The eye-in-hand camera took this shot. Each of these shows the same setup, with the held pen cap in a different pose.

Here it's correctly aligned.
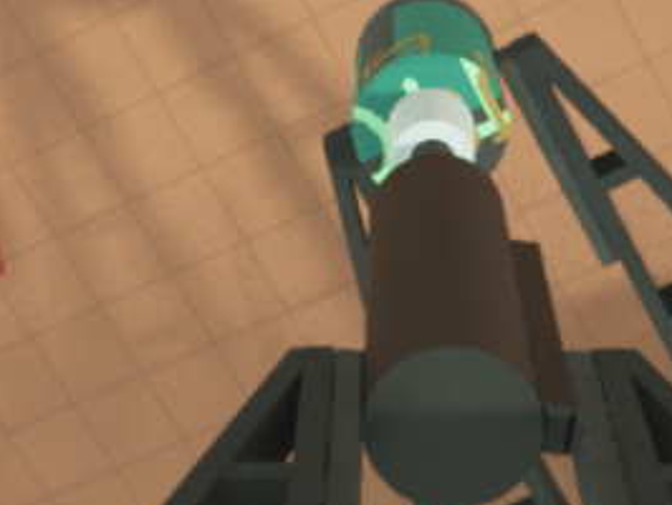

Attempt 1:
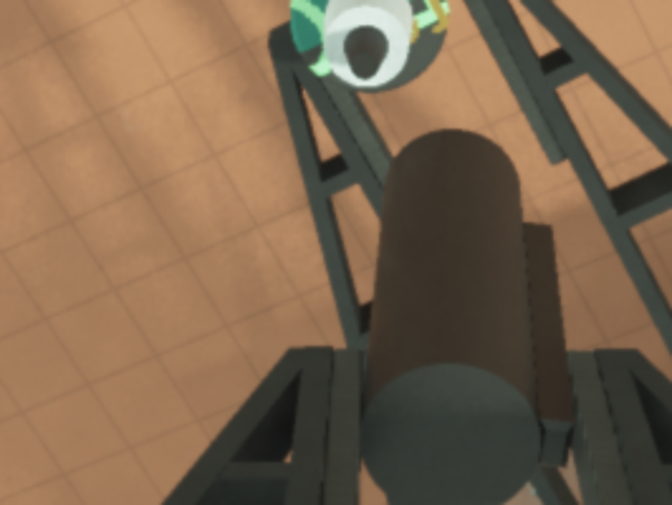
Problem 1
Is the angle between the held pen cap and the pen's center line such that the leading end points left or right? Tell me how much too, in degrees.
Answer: Right, 1°
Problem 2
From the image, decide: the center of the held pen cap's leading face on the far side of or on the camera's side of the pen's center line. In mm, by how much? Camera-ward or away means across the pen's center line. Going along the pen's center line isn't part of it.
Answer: Far side, 8 mm
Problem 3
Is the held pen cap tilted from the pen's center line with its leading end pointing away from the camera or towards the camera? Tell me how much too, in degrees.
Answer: Towards, 3°
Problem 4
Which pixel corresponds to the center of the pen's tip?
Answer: (364, 66)

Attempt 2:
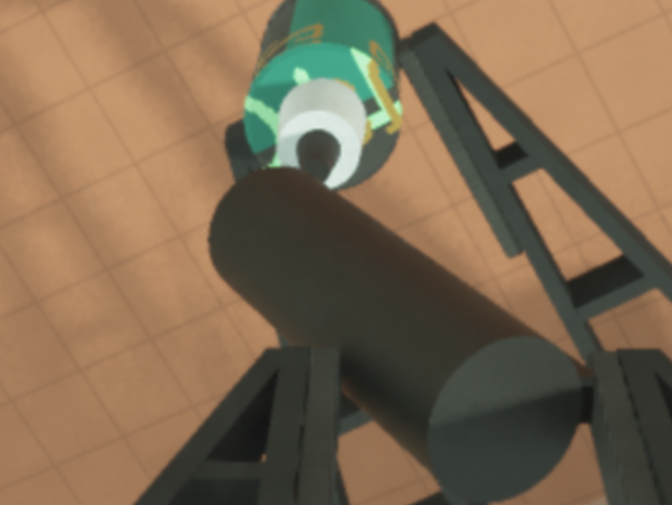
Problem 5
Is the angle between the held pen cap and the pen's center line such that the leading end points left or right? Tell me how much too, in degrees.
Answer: Left, 27°
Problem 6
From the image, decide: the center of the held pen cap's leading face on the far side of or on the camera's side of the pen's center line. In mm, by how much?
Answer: Far side, 2 mm
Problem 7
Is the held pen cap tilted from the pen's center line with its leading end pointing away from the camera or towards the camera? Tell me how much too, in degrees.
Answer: Away, 5°
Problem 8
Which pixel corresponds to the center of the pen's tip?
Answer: (315, 172)

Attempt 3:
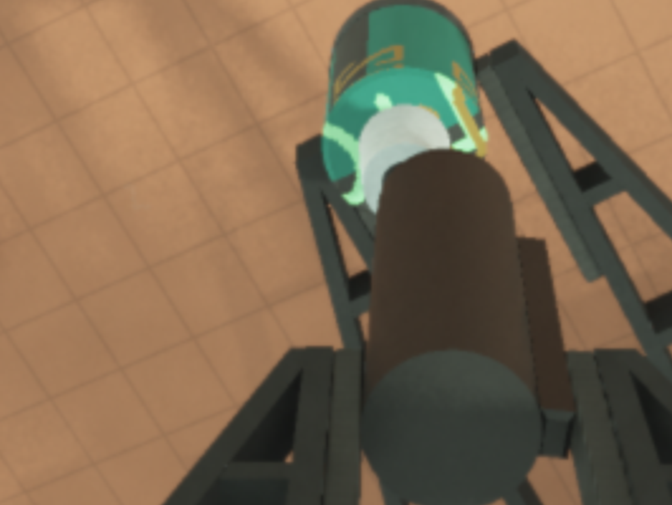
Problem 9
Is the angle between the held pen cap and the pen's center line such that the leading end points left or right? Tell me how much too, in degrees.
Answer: Right, 1°
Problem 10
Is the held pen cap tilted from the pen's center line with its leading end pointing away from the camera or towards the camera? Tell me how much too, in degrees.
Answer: Away, 1°
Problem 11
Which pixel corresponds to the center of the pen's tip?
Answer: (405, 210)

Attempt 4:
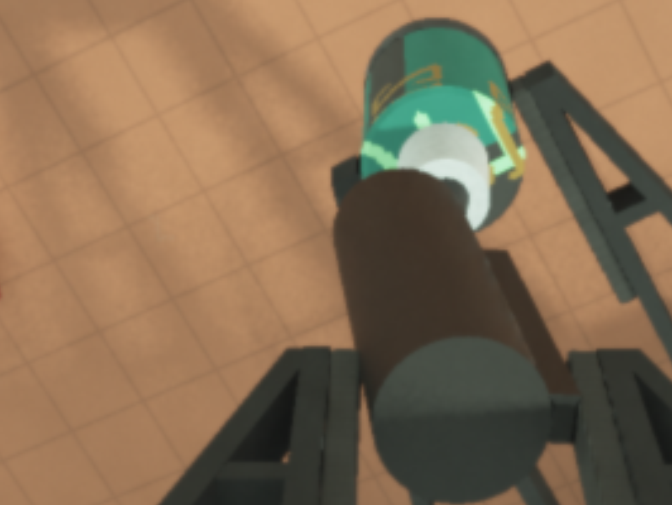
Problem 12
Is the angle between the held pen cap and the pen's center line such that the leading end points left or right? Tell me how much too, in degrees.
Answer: Left, 6°
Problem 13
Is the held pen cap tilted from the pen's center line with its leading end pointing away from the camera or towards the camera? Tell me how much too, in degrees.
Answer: Away, 3°
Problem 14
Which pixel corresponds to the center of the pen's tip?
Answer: (448, 224)

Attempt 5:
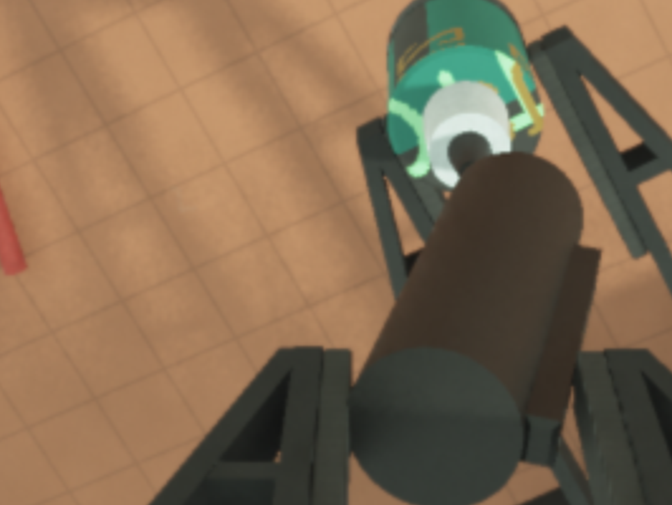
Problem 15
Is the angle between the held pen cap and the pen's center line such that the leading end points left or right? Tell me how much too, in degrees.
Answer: Right, 12°
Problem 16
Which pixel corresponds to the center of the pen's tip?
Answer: (472, 173)

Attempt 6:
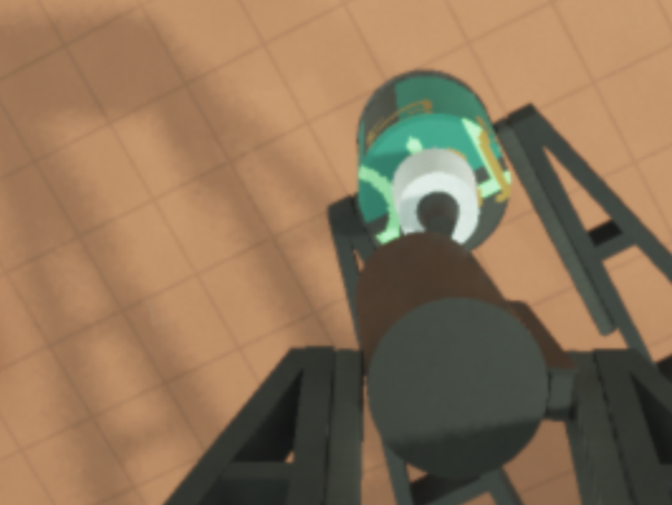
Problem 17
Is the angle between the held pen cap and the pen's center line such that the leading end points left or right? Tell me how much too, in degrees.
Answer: Left, 3°
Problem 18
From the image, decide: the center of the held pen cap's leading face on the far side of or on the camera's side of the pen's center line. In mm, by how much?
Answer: Far side, 3 mm
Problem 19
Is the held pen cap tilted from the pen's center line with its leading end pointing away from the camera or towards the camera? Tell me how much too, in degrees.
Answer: Away, 8°
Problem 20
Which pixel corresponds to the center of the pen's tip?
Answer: (441, 228)

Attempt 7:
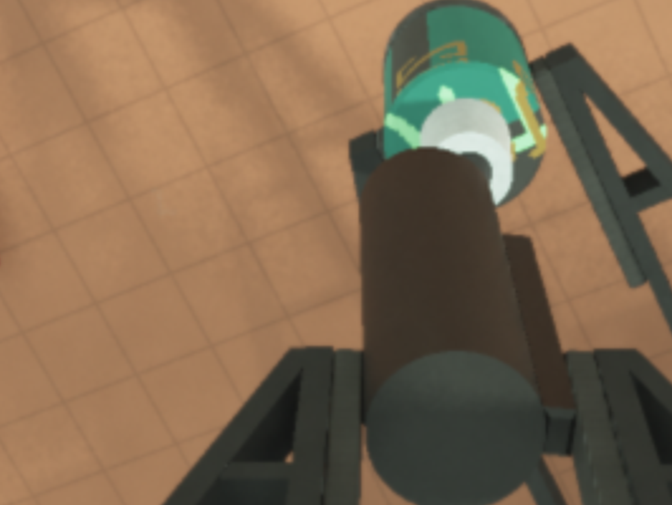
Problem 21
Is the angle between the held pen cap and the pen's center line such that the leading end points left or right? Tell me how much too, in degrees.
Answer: Left, 1°
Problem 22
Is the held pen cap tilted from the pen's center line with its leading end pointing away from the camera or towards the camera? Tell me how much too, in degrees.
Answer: Towards, 1°
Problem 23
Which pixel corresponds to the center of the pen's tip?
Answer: (472, 197)
